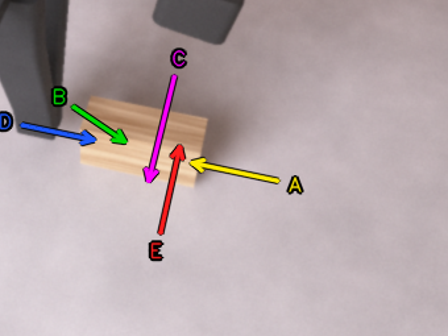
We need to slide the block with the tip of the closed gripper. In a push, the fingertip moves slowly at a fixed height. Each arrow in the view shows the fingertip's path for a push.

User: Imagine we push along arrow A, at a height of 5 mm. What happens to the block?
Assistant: It slides along with almost no turn.
